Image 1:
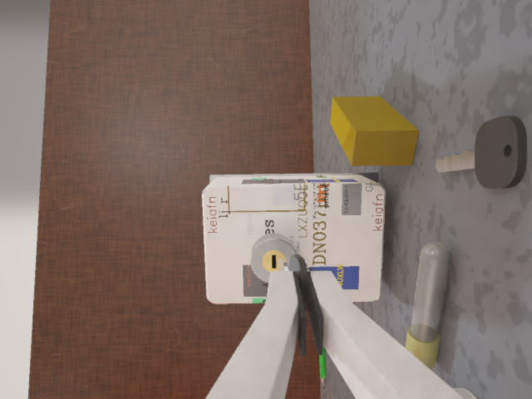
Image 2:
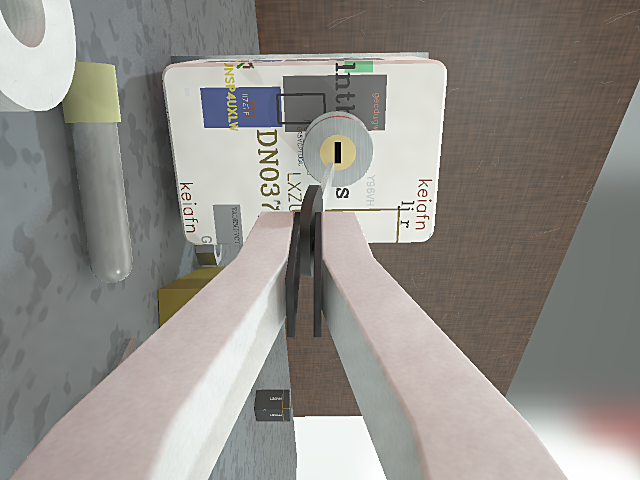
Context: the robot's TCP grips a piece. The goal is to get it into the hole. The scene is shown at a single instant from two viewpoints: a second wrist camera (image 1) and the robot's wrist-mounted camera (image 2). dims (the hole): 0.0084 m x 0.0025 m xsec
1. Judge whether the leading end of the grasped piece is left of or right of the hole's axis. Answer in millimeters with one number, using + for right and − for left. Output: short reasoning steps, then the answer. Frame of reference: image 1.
Tip at [279, 262], hole at [274, 261]
Gap along the axis ≈ 11.5 mm
Pushed straight in, it lands at [278, 255]
Its miss has a component of 4.8 px right
Scale that way ≈ 1.71 px/mm
Offset = 4.8 / 1.71 = 2.8 mm
=> +2.8
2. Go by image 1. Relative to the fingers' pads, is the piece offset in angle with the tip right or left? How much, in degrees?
9° left
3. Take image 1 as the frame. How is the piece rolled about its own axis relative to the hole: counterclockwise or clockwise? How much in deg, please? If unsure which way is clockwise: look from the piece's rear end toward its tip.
1° clockwise
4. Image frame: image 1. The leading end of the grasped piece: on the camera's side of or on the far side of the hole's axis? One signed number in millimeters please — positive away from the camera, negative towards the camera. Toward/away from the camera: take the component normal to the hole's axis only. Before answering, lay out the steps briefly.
Image 1: tip at [279, 262], hole at [274, 261]
Image 2: tip at [331, 169], hole at [337, 152]
Let g be the gap along the axis, d the offset away from image 1's camera, and s the offset to the right in image 1
s ≈ 2.8 mm
In image 1 it looks 0.6 mm out along the axis: 0.34 g + 0.94 d - 0.02 s = 0.6
In image 2 it looks 5.6 mm out along the axis: 0.22 g - 0.97 d - 0.09 s = 5.6
Solving: g = 11.4 mm, d = -3.4 mm
=> -3.4
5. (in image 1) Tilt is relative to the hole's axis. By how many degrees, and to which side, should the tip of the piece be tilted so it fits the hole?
9° to the right
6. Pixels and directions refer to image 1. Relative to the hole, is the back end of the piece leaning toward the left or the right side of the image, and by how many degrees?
Toward the right side, 9 degrees
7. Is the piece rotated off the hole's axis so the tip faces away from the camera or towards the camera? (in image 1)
Away
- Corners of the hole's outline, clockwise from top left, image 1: [271, 254], [276, 254], [276, 268], [272, 268]
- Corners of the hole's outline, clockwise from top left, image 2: [334, 141], [341, 141], [341, 163], [334, 163]
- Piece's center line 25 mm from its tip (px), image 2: [321, 199]
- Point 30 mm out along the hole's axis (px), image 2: [341, 173]
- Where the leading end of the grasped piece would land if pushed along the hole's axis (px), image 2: [331, 162]
